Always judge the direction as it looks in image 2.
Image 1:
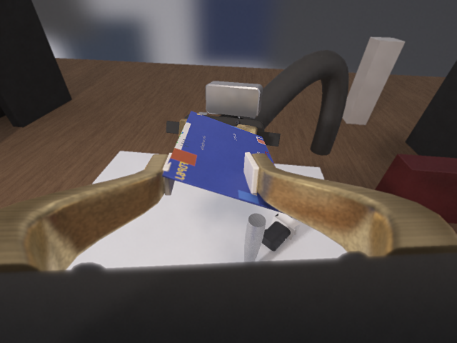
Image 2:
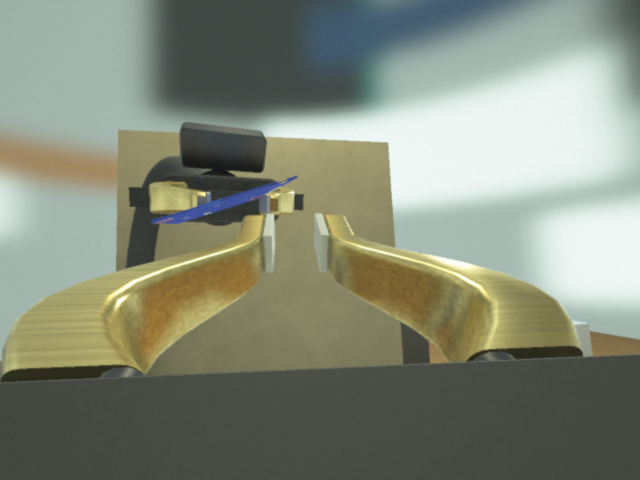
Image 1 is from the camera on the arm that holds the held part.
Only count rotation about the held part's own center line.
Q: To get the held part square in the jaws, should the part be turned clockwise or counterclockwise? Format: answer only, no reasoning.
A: clockwise

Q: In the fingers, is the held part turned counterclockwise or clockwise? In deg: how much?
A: 19.0° counterclockwise
